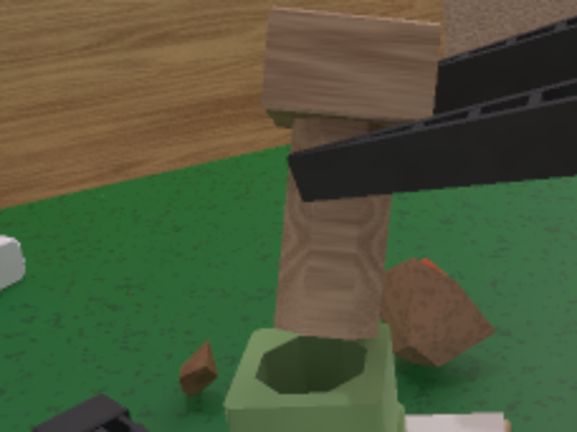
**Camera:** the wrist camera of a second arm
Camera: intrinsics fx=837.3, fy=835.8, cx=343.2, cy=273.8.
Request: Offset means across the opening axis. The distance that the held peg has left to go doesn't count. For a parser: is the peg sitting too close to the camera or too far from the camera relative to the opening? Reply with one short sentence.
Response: It is too far from the camera.

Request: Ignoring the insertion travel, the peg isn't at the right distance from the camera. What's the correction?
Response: Bring it closer to the camera.

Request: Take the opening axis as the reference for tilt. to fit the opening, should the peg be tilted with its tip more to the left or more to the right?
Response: right

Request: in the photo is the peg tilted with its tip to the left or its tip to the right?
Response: left

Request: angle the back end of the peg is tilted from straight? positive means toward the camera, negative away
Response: -21.3°

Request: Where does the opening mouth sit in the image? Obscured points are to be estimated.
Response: (311, 362)

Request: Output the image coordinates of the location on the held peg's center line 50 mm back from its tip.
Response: (341, 172)

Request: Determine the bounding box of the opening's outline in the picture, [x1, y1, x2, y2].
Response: [256, 334, 366, 394]

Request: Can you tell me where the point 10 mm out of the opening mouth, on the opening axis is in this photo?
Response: (307, 335)

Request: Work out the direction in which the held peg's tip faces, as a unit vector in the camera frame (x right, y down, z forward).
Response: [-0.10, 0.99, 0.06]

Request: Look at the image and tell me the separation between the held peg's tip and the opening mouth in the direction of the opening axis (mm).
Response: 8 mm

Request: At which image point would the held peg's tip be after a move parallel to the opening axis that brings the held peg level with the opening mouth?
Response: (329, 352)

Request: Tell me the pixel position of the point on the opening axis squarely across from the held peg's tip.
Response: (308, 340)
